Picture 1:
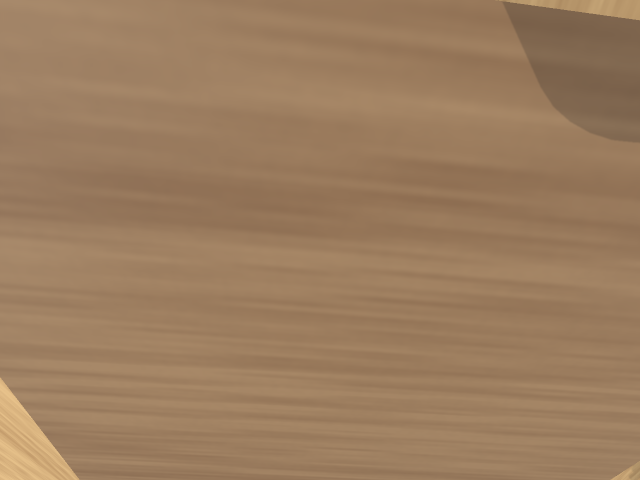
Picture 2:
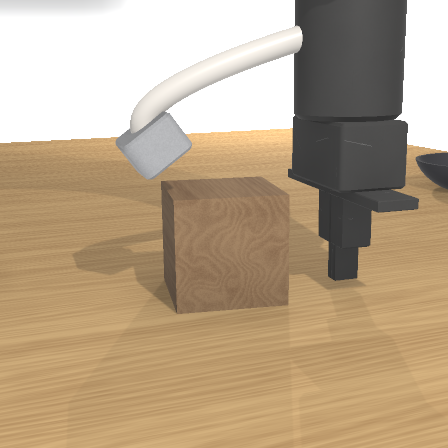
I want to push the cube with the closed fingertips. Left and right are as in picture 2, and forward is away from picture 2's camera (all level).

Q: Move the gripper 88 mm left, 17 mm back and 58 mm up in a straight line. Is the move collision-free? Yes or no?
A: No
